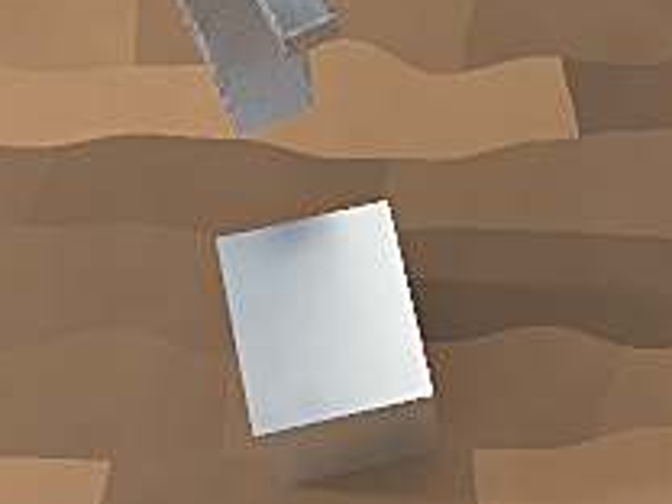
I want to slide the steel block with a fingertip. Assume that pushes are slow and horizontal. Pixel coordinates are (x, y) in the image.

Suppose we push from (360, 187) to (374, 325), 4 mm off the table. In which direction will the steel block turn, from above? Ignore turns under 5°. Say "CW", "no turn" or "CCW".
CW

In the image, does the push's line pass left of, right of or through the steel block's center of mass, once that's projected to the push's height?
Right of it

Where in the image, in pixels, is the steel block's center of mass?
(334, 349)

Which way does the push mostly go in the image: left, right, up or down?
down
